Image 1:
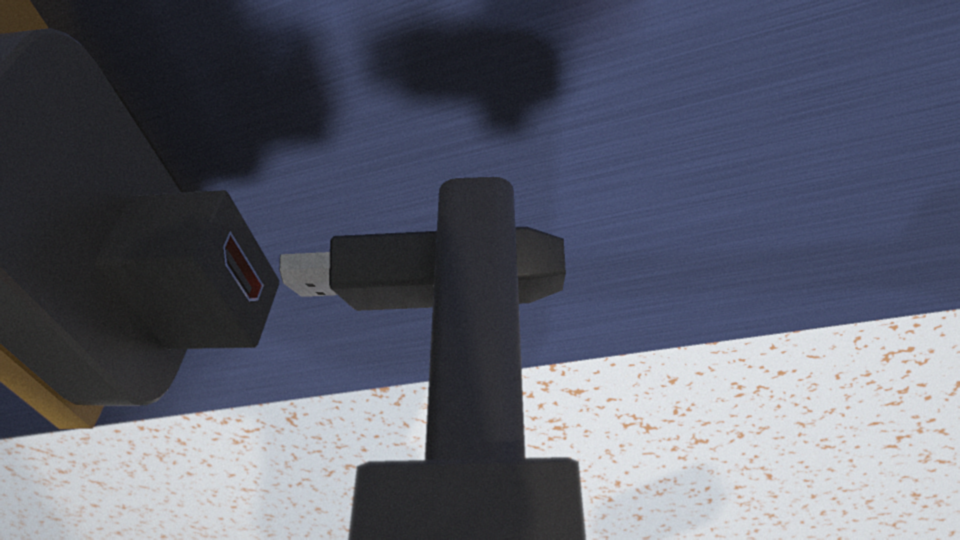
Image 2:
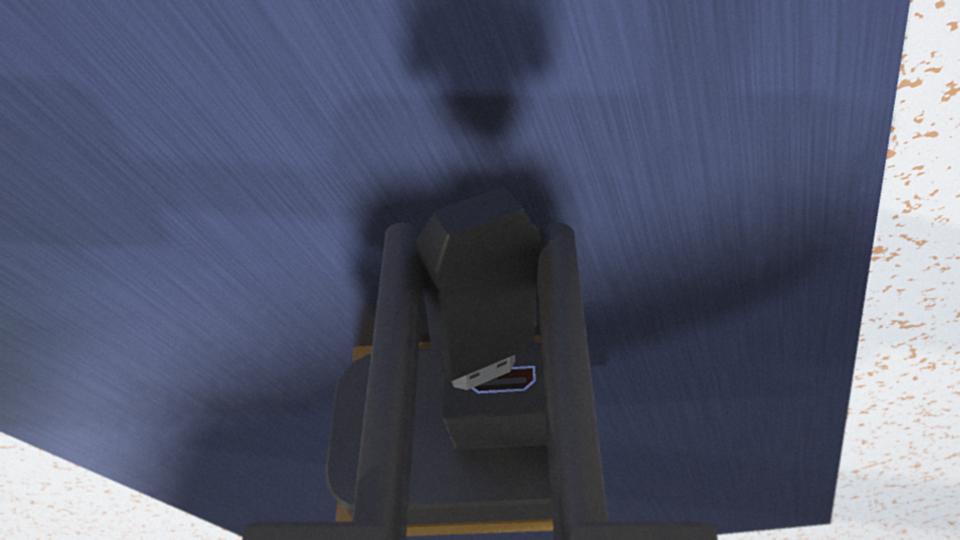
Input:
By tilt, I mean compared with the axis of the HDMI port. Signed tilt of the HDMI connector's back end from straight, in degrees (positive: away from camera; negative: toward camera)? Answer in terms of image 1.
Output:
+8°
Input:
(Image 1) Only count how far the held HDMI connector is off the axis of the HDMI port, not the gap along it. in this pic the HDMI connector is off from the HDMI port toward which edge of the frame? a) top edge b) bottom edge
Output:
b
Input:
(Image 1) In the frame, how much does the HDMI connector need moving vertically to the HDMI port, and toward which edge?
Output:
2 mm, toward the top edge
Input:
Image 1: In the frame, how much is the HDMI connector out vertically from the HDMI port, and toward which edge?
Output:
2 mm, toward the bottom edge
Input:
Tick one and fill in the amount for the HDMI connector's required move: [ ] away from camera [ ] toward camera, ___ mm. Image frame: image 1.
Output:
Away from camera, 5 mm
